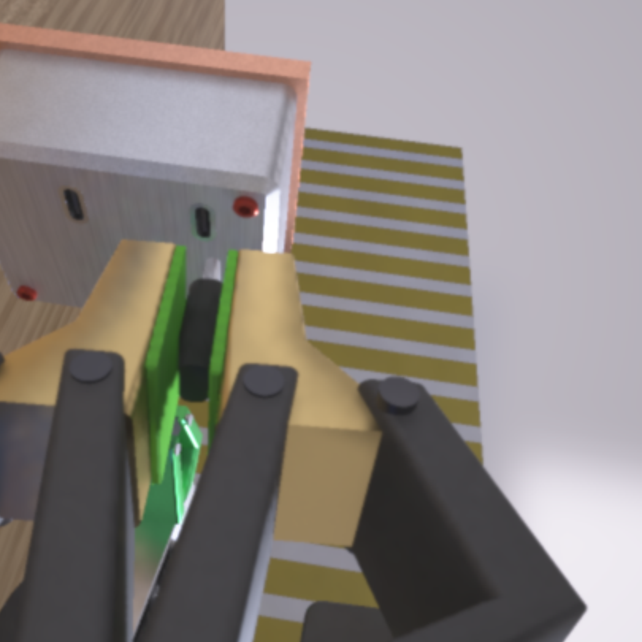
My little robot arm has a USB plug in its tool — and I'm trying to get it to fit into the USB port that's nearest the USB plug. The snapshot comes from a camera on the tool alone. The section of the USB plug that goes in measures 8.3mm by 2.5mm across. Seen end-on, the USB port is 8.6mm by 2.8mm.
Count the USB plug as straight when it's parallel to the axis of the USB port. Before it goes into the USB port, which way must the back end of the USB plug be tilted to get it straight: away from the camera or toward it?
The back end must be tilted 17° away from the camera.
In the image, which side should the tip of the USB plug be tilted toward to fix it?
Right
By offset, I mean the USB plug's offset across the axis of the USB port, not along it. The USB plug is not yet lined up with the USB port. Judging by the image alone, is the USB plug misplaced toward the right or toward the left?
Toward the right
